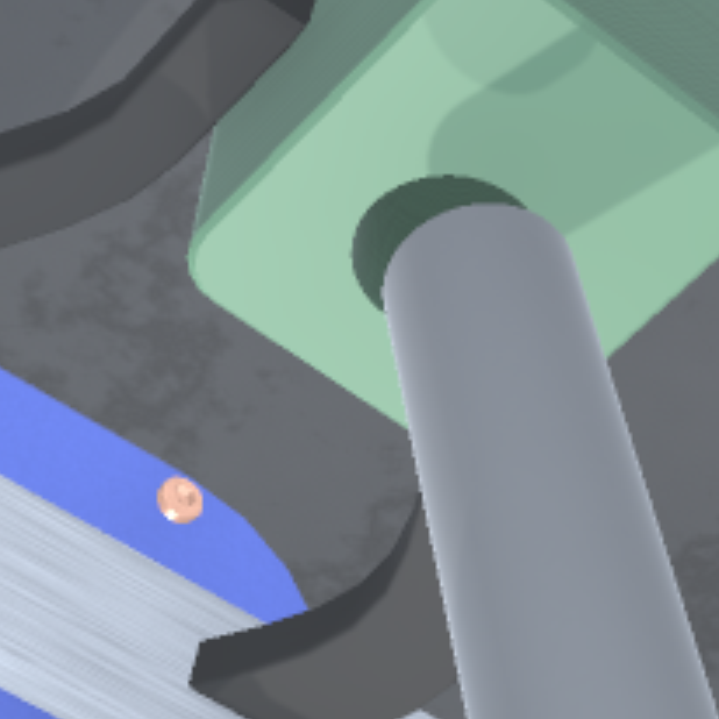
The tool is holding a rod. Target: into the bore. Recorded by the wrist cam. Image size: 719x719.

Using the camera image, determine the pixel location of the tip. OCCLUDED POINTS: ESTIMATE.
[476, 270]

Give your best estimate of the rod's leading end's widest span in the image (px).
144

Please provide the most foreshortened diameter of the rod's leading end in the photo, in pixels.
116

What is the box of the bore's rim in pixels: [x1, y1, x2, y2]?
[351, 175, 546, 334]

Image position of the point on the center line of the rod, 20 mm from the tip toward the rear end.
[521, 447]

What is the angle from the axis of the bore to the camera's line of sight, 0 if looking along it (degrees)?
35

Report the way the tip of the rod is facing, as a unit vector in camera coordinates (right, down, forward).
[-0.19, -0.52, 0.83]

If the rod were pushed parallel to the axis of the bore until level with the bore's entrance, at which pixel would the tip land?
[479, 203]

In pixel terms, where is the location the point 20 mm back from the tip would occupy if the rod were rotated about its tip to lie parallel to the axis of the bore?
[468, 451]

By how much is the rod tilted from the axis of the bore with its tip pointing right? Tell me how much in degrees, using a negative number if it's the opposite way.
-10

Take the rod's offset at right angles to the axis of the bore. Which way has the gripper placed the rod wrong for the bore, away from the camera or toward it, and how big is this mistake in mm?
Toward the camera, 4.9 mm.

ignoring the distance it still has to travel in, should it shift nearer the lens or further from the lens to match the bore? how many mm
further from the lens, 4.9 mm

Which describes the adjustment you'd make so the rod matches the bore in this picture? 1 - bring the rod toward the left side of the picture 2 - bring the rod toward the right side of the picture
1

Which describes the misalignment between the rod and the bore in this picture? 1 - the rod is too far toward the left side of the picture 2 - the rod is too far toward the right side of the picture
2
